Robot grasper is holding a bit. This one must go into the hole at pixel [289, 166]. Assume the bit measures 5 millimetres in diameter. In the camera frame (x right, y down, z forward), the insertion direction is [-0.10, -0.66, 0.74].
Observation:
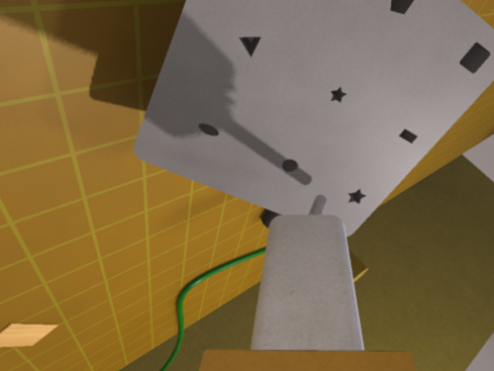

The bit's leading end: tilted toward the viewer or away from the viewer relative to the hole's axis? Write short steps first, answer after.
Leading end at (321, 199)
10 mm back along its center line: (316, 212)
If it were straight, that would be at (325, 216)
The difference has a component of 4.1 px toward the viewer
At about 1.97 px/mm, that's 4.1 / 1.97 = 2.1 mm
Its tail end leans asin(2.1 / 10) = 12° that way, so its leading end points away from the viewer
=> Away

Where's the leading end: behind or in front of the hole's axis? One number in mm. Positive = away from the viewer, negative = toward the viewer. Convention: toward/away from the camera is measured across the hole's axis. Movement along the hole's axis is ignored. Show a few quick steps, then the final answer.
Leading end at (321, 199), hole at (289, 166)
Gap along the axis ≈ 5.9 mm
Pushed straight in, it lands at (319, 190)
Its miss has a component of 29.4 px away from the viewer
Scale that way ≈ 2.04 px/mm
Offset = 29.4 / 2.04 = 14.4 mm
=> +14.4

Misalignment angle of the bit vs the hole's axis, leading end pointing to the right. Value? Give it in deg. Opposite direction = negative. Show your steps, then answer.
Leading end at (321, 199)
10 mm back along its center line: (316, 212)
If it were straight, that would be at (325, 216)
The difference has a component of 8.0 px to the left
At about 2.65 px/mm, that's 8.0 / 2.65 = 3.0 mm
Its tail end leans asin(3.0 / 10) = 17° that way, so its leading end points to the right
=> +17

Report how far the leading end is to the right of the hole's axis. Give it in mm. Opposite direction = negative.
+9.7

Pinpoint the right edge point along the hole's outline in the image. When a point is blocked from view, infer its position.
(297, 165)

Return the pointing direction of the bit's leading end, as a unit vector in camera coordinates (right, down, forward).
[0.24, -0.52, 0.82]
